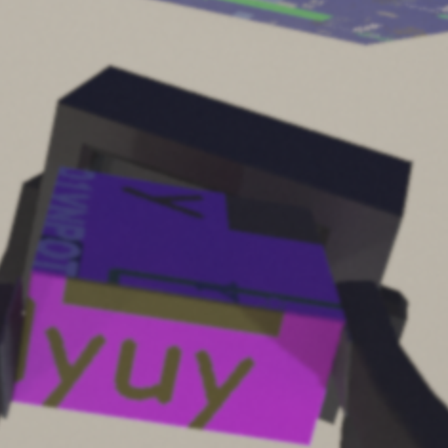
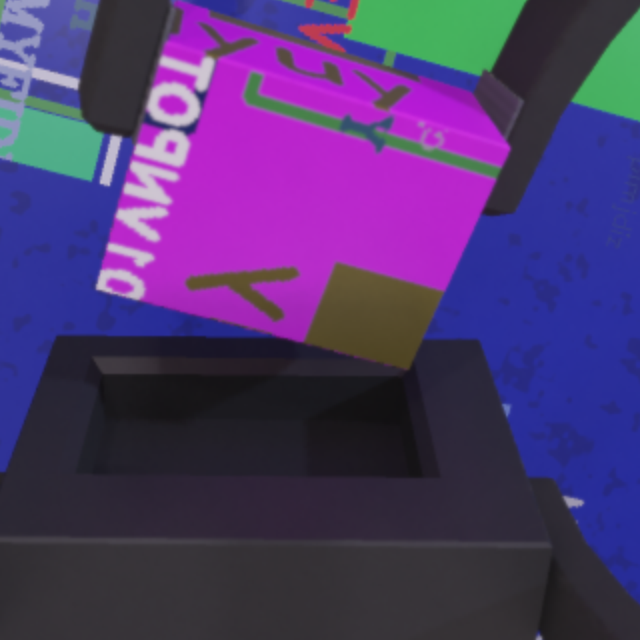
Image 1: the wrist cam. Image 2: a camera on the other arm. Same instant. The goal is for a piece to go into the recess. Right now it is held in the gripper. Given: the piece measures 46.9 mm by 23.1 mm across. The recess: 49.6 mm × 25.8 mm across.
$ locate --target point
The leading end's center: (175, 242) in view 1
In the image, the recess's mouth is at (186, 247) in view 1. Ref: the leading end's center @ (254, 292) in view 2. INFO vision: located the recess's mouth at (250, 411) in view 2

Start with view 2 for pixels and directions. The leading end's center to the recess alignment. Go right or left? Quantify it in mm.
left, 0.5 mm

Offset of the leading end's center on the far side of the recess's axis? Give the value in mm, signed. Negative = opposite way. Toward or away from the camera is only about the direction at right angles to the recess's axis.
9.0

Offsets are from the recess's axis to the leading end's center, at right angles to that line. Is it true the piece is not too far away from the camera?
No

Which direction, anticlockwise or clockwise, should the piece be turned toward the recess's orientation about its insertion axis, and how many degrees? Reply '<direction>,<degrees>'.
clockwise,2

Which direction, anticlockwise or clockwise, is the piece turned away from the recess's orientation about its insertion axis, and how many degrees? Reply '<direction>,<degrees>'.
anticlockwise,2

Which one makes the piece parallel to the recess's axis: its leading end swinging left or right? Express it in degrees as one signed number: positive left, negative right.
-17

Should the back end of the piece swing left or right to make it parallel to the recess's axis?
left

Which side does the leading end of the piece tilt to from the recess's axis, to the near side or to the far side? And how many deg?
0°

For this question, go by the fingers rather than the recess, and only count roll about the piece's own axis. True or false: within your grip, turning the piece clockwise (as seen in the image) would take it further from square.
True

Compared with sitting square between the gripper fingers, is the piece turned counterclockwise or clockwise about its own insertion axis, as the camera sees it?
Clockwise

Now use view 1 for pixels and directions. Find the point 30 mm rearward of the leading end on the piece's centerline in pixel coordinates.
(175, 335)

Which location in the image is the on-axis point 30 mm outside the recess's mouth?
(138, 319)

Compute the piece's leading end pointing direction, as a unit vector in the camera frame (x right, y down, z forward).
[-0.01, -0.31, 0.95]

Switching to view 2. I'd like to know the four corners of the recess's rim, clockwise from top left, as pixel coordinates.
(101, 363), (403, 366), (424, 468), (73, 464)

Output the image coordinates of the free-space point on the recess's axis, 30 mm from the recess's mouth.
(251, 235)

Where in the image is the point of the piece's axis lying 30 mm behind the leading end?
(318, 115)

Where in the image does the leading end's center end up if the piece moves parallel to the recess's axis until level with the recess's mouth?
(254, 378)

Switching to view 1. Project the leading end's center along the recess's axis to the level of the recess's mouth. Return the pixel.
(198, 209)
